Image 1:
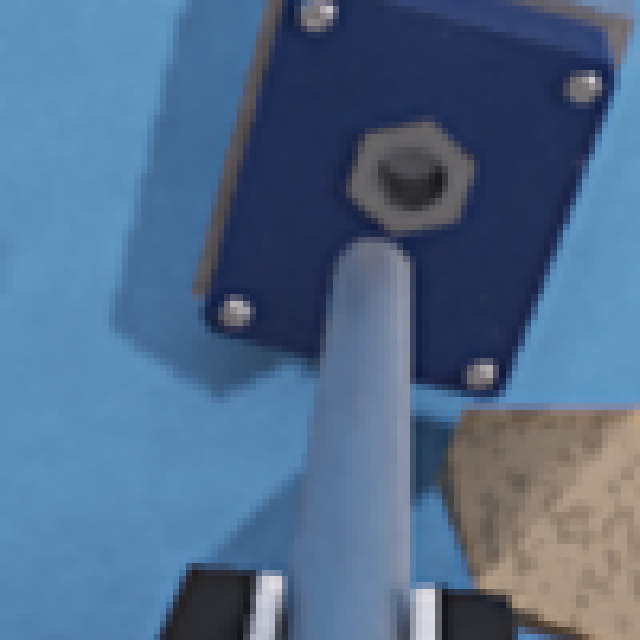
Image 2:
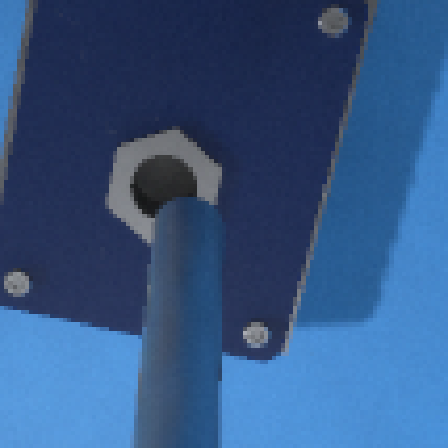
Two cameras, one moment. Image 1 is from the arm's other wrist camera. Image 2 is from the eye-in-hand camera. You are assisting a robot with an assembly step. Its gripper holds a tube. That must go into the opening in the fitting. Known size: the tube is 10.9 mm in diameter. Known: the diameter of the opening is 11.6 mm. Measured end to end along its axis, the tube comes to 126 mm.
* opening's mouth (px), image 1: (411, 179)
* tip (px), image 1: (372, 274)
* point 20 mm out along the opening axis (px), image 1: (407, 237)
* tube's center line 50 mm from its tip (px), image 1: (362, 398)
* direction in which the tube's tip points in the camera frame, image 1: [-0.01, -0.19, 0.98]
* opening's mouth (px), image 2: (163, 187)
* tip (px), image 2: (188, 227)
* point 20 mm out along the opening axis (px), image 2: (159, 217)
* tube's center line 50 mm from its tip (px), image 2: (177, 413)
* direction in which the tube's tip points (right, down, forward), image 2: [0.02, -0.58, 0.81]
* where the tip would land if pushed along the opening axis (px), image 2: (191, 181)
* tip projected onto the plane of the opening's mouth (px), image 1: (381, 183)
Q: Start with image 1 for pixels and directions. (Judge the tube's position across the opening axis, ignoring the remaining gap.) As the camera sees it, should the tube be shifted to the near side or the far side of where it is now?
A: the near side
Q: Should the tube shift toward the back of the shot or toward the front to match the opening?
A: Toward the front
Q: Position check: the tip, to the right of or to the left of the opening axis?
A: left
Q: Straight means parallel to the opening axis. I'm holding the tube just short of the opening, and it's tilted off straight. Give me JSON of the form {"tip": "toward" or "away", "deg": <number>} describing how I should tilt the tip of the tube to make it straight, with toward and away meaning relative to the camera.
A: {"tip": "toward", "deg": 13}
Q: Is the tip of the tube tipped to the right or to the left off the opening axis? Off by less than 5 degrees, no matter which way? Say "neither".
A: neither
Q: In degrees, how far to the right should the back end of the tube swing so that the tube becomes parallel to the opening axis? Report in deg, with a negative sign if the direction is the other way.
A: 0
